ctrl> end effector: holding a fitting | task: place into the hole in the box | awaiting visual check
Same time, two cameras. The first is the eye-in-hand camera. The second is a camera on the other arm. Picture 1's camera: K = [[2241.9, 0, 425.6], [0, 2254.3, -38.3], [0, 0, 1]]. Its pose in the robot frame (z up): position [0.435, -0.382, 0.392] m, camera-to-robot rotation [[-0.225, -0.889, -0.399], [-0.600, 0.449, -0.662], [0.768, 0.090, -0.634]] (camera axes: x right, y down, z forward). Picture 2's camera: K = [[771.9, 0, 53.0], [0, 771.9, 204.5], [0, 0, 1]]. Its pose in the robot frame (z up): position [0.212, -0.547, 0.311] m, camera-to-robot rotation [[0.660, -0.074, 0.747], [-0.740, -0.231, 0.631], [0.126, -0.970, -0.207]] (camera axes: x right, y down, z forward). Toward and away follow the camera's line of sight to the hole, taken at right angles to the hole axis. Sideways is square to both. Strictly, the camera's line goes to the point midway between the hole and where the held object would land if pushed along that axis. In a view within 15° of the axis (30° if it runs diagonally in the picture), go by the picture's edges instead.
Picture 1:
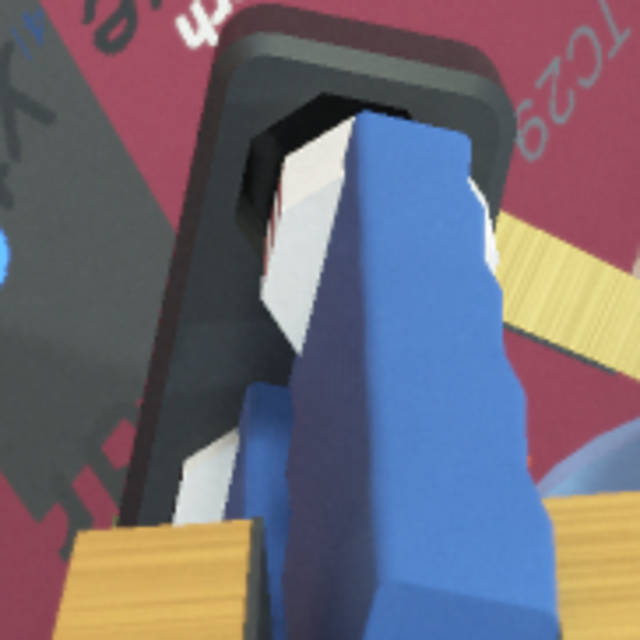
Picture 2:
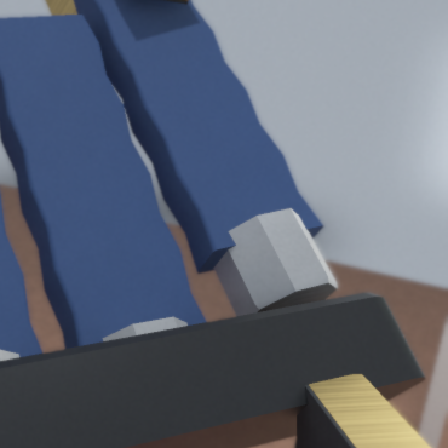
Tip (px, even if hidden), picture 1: x=375, y=216
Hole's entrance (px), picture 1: x=343, y=200
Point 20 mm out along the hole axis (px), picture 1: x=349, y=268
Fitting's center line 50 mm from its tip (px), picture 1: x=392, y=473
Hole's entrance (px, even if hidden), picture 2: x=290, y=328
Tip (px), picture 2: x=290, y=307
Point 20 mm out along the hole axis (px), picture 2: x=247, y=232
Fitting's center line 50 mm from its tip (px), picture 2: x=179, y=92
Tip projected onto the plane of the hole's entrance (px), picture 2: x=297, y=322
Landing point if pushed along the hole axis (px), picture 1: x=374, y=207
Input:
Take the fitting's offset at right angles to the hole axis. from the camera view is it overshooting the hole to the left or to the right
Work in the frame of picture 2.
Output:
to the right
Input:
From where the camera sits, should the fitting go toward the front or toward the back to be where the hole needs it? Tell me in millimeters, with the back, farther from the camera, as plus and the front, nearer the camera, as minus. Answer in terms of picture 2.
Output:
+2 mm
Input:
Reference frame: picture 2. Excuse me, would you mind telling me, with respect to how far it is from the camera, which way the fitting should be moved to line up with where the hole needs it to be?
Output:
Farther from the camera
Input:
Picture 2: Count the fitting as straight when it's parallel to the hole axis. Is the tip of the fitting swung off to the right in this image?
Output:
Yes.
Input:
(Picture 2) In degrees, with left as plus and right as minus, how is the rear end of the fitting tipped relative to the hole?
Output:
+2.8°
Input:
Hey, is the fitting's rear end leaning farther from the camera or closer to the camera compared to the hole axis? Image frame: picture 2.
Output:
Closer
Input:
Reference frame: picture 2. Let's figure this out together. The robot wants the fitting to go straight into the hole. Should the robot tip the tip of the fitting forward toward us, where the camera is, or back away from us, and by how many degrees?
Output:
Forward toward us, 1.7 degrees.
